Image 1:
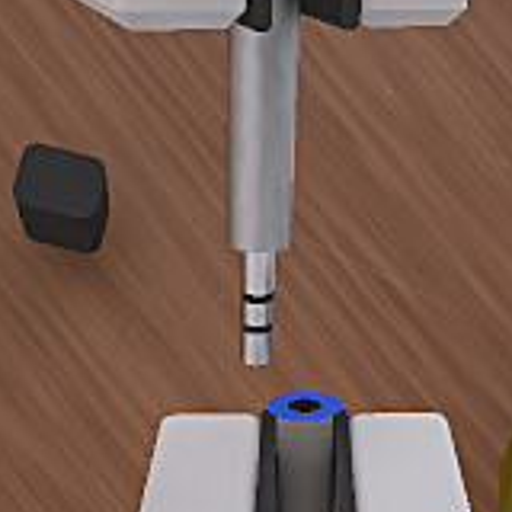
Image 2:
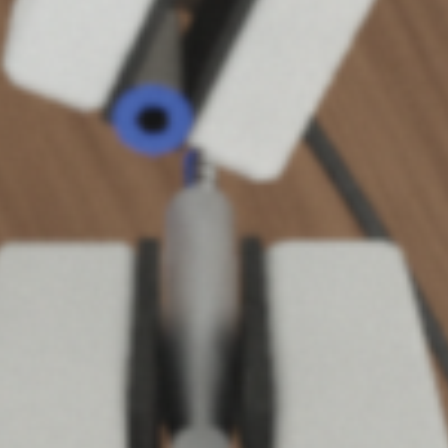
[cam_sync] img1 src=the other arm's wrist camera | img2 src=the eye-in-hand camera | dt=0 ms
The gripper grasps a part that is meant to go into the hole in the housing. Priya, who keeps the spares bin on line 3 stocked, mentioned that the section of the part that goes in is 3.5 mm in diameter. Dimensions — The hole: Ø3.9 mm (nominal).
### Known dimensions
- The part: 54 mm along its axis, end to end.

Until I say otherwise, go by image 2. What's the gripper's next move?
Tilt the part's back end 5 degrees away from the camera, pivoting on its tip. Shift the part 5.1 mm left and 1.8 mm toward the camera. Then guide it straight in.

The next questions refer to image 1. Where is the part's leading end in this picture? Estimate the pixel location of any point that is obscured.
(255, 362)

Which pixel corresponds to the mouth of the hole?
(304, 405)

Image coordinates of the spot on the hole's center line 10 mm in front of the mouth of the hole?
(303, 322)

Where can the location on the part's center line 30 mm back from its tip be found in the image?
(262, 83)

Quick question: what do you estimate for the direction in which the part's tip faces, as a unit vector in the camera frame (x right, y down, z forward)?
[-0.06, 0.87, 0.50]

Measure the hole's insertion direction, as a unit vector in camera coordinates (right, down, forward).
[-0.01, 0.90, 0.43]

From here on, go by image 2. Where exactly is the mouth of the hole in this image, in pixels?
(153, 120)

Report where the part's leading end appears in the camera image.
(200, 158)

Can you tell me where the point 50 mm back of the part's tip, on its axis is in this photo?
(200, 422)

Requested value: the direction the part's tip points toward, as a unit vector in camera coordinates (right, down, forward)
[-0.06, -0.48, 0.88]

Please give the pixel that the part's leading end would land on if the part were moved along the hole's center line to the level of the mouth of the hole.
(199, 134)

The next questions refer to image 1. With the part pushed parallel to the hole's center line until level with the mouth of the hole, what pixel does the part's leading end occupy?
(256, 408)
